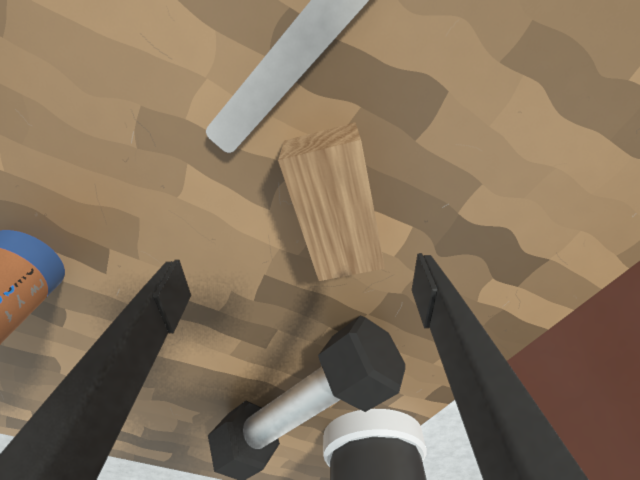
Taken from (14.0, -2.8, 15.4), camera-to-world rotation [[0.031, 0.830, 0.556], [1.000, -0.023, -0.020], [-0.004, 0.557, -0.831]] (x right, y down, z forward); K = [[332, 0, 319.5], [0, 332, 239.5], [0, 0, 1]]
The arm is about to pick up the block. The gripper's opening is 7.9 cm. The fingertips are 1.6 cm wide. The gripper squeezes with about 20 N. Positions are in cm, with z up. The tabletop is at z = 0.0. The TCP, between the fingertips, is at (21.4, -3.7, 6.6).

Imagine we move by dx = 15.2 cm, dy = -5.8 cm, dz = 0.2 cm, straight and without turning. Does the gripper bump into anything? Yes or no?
No
